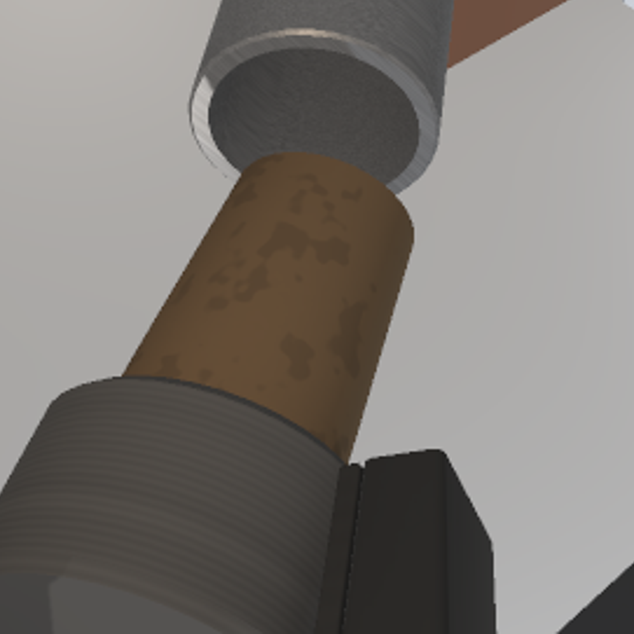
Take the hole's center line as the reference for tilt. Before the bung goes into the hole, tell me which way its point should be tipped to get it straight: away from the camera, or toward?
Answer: Away
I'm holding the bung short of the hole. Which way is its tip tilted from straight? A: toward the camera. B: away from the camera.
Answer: A
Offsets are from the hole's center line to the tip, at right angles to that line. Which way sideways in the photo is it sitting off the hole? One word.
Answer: right
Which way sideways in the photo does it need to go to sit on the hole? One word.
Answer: left
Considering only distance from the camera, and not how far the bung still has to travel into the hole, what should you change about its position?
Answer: Move it closer to the camera
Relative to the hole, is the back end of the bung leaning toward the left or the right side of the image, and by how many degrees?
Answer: Toward the left side, 11 degrees
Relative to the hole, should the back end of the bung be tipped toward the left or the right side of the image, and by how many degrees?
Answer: Toward the right side, 11 degrees
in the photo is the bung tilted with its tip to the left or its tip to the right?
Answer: right
